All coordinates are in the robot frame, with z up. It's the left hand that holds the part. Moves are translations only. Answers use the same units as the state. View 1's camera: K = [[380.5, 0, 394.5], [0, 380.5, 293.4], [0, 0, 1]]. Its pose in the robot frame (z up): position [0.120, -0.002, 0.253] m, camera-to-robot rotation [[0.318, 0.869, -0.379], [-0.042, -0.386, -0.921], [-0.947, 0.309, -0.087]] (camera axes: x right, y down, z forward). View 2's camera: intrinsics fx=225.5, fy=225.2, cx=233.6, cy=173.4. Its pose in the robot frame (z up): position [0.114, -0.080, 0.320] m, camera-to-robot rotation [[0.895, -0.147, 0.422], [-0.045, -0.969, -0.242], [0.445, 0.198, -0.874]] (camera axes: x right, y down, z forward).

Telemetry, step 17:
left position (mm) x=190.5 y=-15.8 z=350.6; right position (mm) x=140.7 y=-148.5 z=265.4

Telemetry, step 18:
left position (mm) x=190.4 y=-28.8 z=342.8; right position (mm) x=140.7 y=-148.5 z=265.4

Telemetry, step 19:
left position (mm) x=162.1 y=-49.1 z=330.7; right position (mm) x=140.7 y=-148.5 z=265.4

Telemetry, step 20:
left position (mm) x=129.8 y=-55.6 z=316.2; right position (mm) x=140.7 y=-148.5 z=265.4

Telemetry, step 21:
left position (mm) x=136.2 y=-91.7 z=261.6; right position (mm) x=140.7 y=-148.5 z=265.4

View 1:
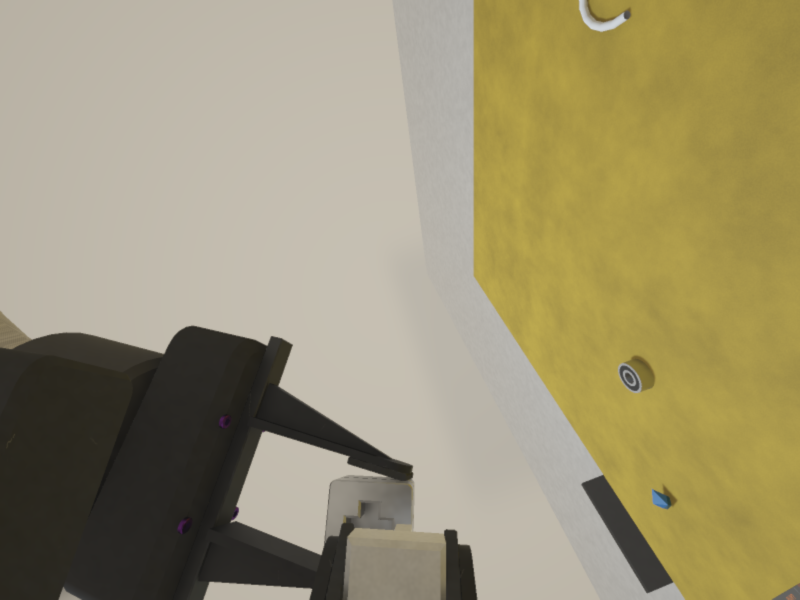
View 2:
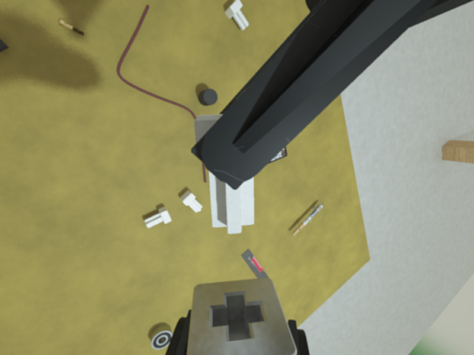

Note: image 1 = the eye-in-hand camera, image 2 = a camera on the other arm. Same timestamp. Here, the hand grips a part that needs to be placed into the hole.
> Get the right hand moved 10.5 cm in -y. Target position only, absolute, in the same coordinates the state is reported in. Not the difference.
x=140.7 y=-253.5 z=265.4
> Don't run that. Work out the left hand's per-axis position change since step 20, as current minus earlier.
x=6.4 y=-36.1 z=-54.6
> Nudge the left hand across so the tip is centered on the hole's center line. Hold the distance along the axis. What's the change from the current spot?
x=-4.7 y=-0.3 z=10.7
